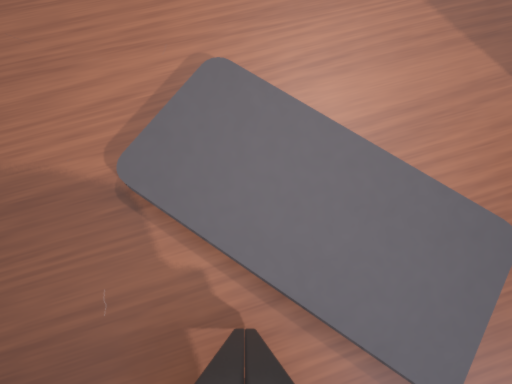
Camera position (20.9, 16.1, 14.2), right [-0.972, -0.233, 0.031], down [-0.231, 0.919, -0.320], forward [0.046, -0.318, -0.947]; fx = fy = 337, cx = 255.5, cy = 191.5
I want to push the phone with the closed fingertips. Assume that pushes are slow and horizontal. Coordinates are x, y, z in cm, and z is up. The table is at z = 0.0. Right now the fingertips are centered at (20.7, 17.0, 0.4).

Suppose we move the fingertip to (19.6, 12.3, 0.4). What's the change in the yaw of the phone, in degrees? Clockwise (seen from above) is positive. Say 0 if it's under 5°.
0

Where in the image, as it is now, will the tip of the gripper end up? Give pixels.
(297, 222)

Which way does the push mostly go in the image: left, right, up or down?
up

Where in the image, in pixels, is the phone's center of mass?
(311, 204)

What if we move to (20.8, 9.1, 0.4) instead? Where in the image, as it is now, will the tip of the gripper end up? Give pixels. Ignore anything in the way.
(285, 147)

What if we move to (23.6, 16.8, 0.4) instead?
(173, 309)

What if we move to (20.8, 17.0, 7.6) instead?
(242, 362)

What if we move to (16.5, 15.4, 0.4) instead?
(361, 315)
